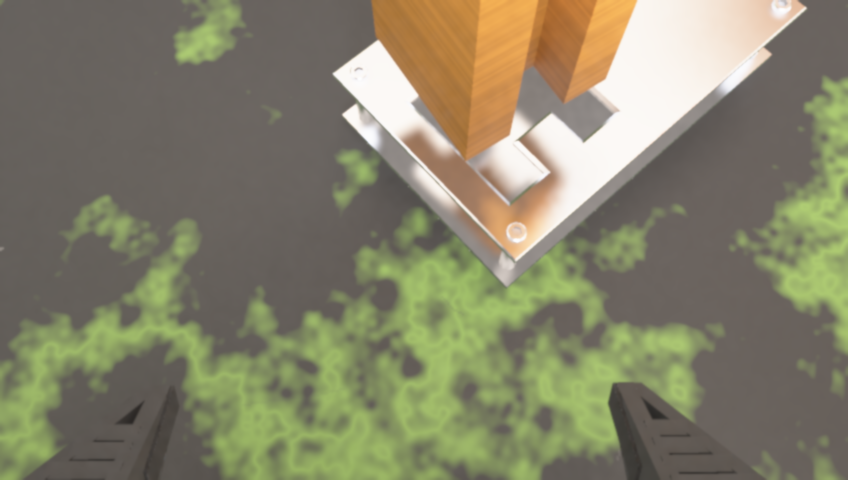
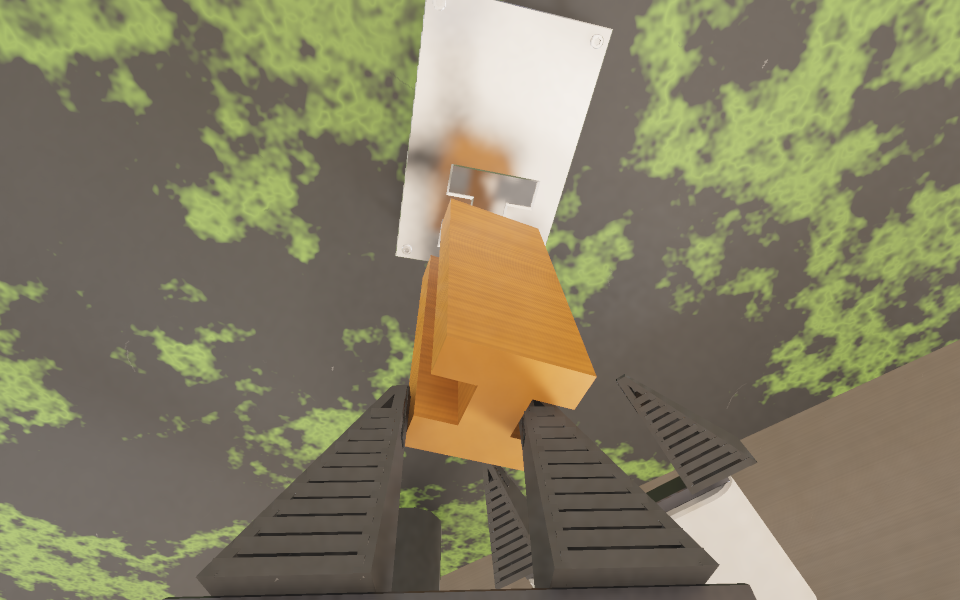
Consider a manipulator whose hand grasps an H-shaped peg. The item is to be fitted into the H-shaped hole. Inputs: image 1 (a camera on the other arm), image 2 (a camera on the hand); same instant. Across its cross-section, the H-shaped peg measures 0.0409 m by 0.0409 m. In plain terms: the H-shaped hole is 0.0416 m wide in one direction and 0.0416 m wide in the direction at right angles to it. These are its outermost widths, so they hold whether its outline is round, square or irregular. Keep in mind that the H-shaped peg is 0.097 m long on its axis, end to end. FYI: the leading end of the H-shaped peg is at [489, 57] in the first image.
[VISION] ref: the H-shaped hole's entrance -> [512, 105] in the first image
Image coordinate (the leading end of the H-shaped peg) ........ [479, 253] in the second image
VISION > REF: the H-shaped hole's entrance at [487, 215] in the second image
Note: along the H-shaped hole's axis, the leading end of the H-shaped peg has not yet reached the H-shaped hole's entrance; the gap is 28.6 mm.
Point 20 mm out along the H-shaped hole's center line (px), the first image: [520, 67]
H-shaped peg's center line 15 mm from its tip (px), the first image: [493, 20]
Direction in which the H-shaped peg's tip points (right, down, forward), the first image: [0.01, 0.33, 0.94]
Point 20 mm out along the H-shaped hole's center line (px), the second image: [489, 231]
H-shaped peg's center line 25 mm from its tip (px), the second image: [481, 281]
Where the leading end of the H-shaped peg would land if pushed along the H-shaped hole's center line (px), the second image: [476, 228]
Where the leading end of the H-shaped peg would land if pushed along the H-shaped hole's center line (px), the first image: [482, 114]
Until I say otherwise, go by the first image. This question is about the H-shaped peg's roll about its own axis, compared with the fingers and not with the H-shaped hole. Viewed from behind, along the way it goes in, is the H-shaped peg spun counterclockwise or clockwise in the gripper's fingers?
clockwise
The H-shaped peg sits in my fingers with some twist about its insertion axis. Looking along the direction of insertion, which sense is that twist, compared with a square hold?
Clockwise
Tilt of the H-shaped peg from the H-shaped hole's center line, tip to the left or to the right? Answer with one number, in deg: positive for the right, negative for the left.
0.0
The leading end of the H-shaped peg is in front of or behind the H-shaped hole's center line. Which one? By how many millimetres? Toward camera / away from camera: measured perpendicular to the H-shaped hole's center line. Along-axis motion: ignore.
4.1 mm in front
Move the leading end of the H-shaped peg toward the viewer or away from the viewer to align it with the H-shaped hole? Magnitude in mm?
4.1 mm away
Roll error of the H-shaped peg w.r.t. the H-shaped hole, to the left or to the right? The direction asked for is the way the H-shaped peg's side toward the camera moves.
Left
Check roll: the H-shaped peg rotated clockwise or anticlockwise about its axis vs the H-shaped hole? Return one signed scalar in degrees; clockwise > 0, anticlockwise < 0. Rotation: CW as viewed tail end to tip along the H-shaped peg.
9.1
